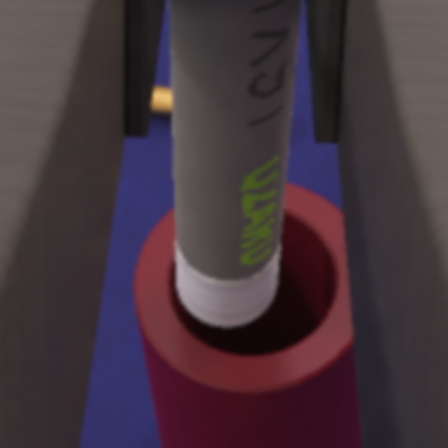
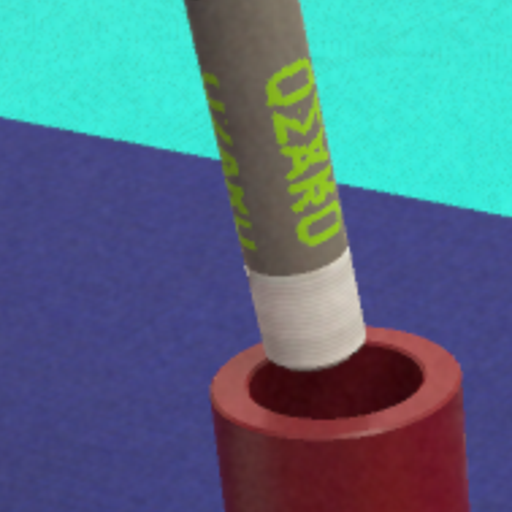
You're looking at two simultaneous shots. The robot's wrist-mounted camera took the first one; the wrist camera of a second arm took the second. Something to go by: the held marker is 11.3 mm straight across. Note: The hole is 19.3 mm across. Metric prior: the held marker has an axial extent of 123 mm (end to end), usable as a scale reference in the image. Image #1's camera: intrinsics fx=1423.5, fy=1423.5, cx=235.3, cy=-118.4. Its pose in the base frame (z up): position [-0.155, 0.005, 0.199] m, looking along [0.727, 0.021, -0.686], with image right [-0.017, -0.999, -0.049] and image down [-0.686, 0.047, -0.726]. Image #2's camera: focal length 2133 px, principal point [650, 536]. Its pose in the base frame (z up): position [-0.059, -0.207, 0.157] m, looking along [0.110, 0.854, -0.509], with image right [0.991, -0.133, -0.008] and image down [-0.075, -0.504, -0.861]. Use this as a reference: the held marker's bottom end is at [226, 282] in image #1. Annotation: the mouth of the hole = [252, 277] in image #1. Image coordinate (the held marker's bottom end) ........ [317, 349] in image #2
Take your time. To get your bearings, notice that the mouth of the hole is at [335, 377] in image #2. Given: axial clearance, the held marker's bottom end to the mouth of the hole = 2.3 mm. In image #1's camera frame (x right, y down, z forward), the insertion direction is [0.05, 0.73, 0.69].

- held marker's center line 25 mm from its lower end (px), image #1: [230, 172]
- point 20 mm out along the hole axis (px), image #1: [245, 176]
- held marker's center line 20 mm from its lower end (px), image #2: [281, 186]
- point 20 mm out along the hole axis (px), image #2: [320, 208]
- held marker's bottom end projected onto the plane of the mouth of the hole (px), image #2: [318, 367]
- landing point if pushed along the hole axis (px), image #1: [227, 292]

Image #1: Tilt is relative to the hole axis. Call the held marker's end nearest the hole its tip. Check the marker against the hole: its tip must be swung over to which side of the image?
Right

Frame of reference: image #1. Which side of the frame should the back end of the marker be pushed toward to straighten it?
Left

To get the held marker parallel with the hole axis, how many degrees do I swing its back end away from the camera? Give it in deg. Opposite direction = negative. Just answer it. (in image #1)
6

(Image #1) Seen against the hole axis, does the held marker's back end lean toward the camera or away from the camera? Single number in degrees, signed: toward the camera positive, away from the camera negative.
6

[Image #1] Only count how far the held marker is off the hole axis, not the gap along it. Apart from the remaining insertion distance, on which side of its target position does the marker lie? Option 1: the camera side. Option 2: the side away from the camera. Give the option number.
1

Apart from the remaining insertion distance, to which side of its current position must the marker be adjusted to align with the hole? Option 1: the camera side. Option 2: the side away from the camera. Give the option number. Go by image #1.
2
